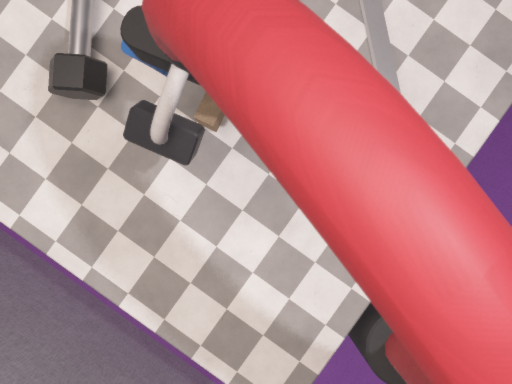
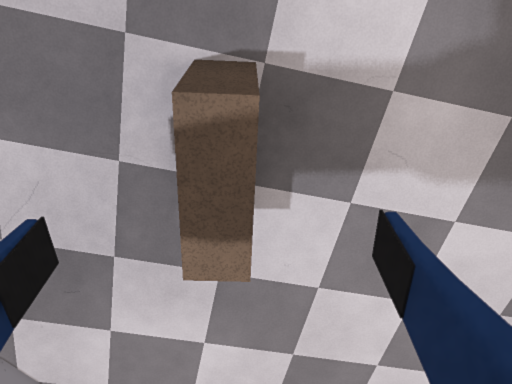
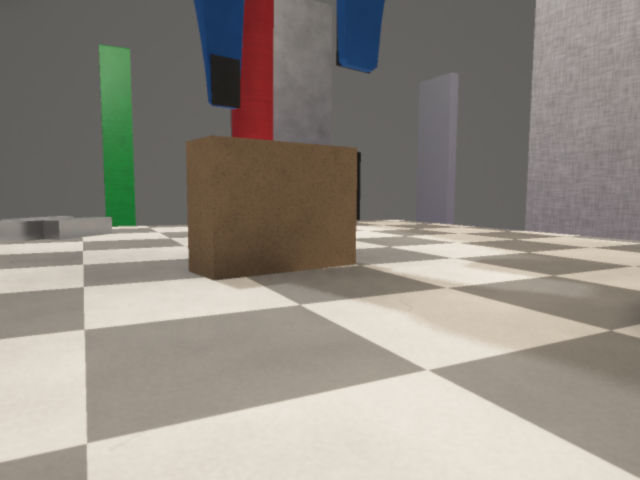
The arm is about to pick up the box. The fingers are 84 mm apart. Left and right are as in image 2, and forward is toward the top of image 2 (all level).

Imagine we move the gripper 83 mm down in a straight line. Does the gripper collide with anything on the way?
Yes
